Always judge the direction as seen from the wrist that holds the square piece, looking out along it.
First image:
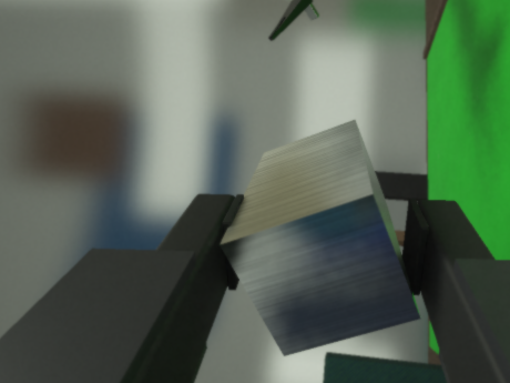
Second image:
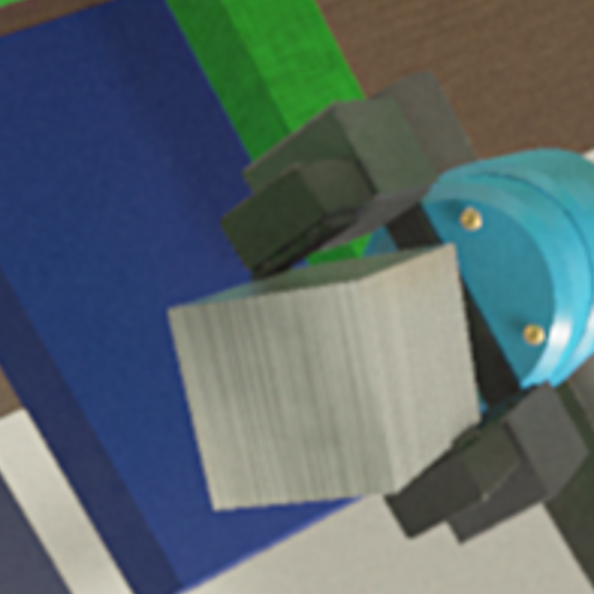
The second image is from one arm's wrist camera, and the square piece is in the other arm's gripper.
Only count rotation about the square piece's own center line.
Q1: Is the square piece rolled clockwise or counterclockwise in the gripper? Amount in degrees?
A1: Counterclockwise, 22.4°
